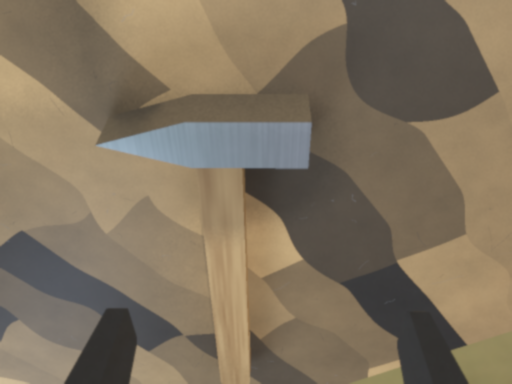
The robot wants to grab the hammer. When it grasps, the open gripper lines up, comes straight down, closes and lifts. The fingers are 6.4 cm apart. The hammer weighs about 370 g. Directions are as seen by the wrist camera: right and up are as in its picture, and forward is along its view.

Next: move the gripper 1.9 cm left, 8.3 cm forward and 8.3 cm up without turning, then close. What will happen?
The fingers miss it, and close on air.

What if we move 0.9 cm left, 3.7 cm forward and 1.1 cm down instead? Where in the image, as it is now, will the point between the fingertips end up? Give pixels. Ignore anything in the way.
(235, 326)

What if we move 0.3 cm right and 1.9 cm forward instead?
(277, 305)

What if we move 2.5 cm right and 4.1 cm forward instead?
(340, 289)
